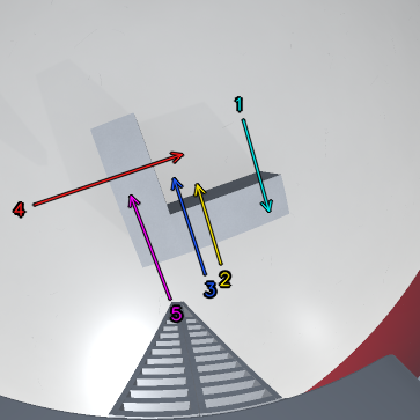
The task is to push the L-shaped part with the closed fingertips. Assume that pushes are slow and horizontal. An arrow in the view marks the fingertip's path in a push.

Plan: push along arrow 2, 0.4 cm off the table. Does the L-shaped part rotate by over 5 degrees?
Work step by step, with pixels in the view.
The push goes from [220, 263] to [197, 185].
In the view, it goes mostly up.
The center of mass is at [180, 198].
The push's line passes right of the center of mass.
Pushing up, right of the center of mass, turns it counterclockwise.
Answer: Yes.
